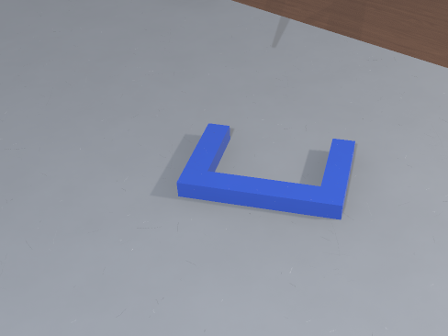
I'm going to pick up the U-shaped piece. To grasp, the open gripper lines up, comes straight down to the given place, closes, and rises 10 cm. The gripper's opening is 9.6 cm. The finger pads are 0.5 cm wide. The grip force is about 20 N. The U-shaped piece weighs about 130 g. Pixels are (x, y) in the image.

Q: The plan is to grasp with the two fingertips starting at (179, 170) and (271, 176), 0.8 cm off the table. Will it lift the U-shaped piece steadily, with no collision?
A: Yes.
